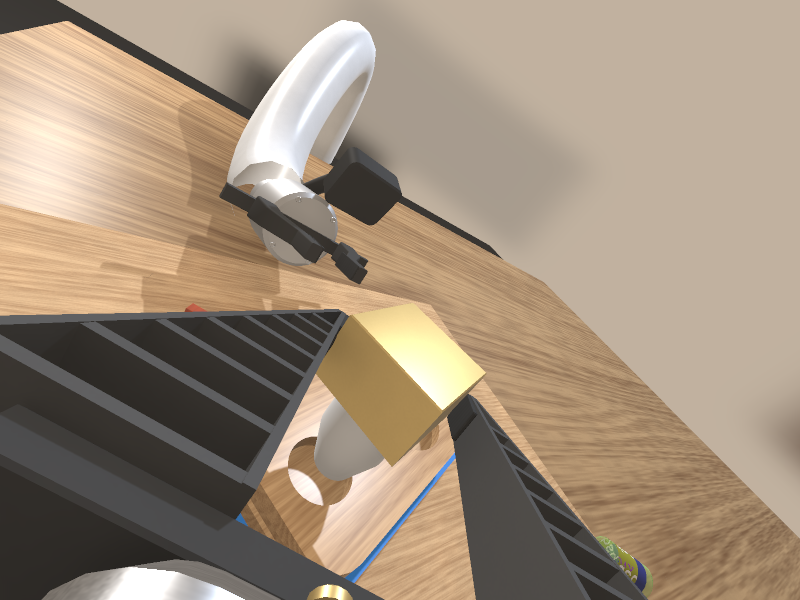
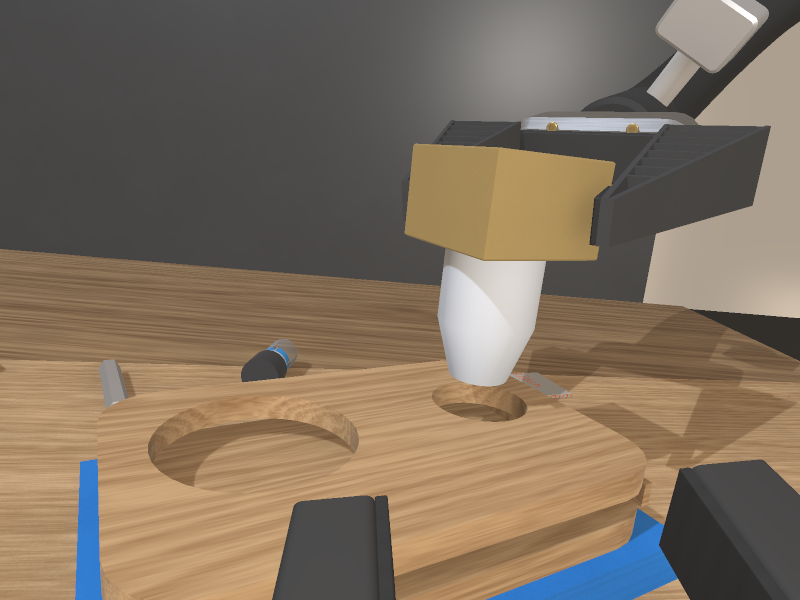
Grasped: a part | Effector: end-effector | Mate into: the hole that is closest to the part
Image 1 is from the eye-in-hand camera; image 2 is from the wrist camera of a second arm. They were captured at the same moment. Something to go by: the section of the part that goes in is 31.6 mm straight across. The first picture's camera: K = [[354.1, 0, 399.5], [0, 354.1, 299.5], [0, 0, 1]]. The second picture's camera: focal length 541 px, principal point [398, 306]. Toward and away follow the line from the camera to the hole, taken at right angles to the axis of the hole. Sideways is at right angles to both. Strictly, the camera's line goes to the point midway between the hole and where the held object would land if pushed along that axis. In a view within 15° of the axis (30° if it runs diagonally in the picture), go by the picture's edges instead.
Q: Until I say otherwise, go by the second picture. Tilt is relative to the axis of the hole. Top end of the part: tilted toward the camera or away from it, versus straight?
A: Toward

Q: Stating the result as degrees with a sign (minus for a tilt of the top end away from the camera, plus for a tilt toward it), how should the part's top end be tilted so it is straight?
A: -1.5°

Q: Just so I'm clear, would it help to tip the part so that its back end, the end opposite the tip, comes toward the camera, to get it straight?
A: No

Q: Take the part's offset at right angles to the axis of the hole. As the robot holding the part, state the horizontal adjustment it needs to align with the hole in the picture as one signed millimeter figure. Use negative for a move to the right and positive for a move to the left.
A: -1.5 mm

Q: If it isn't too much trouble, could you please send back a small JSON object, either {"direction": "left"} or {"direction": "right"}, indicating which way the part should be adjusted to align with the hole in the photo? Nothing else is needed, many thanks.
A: {"direction": "right"}

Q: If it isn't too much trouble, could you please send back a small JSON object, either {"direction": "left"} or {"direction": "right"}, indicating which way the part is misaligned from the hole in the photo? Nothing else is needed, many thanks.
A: {"direction": "left"}
